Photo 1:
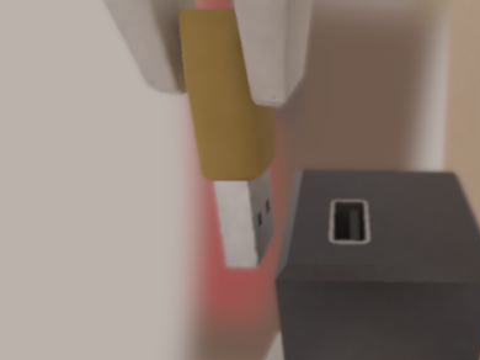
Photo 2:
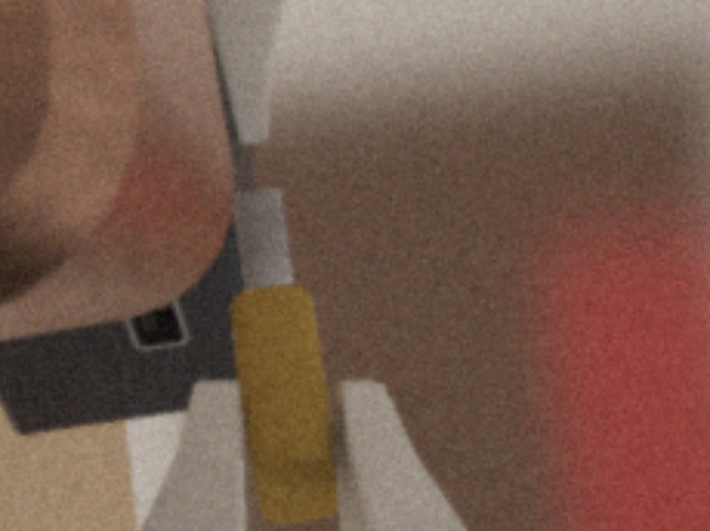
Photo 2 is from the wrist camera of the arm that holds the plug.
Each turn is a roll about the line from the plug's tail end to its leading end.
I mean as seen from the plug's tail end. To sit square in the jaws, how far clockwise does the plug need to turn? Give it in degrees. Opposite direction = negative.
8

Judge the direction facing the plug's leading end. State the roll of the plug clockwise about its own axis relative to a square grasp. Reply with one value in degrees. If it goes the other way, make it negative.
8

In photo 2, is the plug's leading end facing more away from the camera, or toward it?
away

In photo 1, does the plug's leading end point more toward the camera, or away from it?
away
